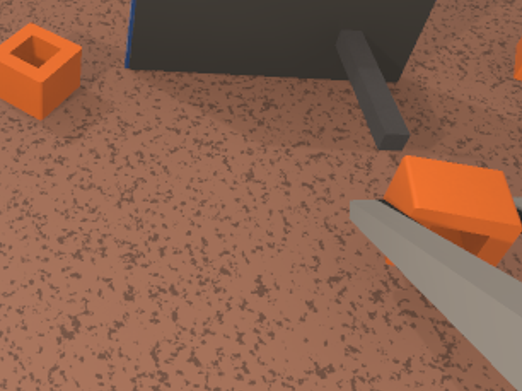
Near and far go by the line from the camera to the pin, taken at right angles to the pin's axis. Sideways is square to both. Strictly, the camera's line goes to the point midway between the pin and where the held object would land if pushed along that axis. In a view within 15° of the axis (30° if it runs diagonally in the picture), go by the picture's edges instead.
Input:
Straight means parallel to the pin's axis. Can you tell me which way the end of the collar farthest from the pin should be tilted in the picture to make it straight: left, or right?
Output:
Right
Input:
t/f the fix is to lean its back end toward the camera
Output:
false
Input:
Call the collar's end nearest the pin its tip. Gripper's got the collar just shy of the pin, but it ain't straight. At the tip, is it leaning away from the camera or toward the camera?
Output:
Away
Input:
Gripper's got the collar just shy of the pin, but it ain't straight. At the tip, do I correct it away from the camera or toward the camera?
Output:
Toward
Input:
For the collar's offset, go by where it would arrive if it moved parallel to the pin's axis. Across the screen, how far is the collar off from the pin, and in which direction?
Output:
4.2 mm to the right
